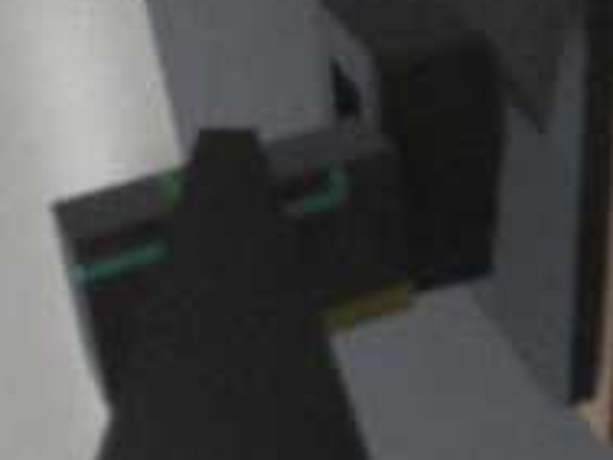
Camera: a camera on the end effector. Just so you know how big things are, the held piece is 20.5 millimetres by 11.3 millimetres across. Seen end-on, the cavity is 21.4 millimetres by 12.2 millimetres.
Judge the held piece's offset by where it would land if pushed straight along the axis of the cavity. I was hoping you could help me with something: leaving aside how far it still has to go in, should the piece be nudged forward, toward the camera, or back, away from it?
back
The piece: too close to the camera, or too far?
Too close
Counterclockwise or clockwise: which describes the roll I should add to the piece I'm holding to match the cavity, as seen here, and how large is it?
Clockwise, 6°.
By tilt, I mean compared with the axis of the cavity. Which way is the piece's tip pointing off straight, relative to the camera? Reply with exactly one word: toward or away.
away
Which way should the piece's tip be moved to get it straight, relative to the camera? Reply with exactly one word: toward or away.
toward
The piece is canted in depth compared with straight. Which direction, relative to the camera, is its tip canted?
Away from the camera
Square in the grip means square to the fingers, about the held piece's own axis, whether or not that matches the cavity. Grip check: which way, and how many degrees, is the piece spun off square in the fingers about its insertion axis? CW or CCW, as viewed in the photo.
CCW 21°
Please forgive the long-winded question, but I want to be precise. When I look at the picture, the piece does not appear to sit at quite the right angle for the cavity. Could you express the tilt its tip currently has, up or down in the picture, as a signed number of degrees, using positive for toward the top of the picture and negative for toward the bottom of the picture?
+4°
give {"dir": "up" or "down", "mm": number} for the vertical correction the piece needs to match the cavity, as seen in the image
{"dir": "up", "mm": 8}
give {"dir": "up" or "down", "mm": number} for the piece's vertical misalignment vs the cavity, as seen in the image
{"dir": "down", "mm": 8}
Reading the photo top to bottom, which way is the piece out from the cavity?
Toward the bottom
